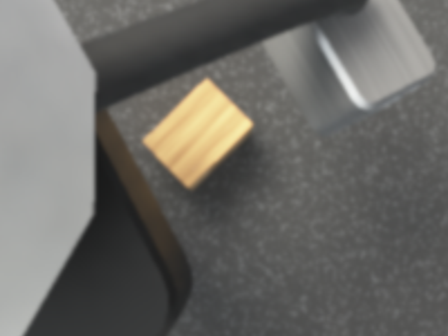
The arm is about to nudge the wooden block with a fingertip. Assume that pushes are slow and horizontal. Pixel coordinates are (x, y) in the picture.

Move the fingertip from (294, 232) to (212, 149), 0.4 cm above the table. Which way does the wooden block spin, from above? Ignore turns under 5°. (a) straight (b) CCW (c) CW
a
